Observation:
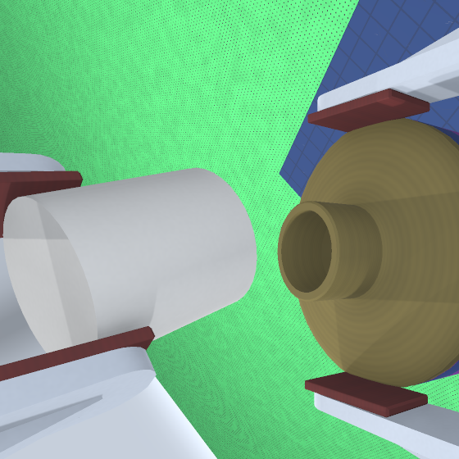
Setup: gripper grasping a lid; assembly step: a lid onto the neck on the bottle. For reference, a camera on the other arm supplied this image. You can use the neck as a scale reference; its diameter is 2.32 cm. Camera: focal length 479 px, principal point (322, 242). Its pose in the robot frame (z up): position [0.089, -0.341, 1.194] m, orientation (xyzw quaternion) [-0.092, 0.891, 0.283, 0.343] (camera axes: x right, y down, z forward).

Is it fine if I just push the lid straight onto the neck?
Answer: Not yet. Swing the lid's back end 15.7 deg up in the image and 12.1 deg away from the camera, pivoting on its leading end. Move the lid 2.5 mm down in the image and 2.7 mm toward the camera. Then slide it straight on.
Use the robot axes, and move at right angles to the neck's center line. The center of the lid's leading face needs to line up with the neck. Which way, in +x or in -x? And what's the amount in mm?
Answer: -x, 3.3 mm
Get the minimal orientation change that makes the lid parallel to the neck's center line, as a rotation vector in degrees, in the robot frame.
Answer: [10, 16, 5]
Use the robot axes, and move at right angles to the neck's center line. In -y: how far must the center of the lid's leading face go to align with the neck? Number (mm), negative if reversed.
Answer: -0.9
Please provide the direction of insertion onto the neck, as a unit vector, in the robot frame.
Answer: [-0.23, 0.40, -0.89]
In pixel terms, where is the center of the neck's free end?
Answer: (304, 251)
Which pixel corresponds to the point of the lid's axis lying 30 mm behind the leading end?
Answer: (57, 284)
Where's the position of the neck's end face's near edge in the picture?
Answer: (336, 252)
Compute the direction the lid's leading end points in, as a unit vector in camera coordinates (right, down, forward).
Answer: [0.60, -0.25, 0.76]
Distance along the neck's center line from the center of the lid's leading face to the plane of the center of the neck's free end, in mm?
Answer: 23.0 mm
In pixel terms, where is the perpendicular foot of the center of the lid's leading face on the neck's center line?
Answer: (213, 250)
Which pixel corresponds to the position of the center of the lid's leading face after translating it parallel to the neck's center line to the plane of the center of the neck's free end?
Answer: (298, 240)
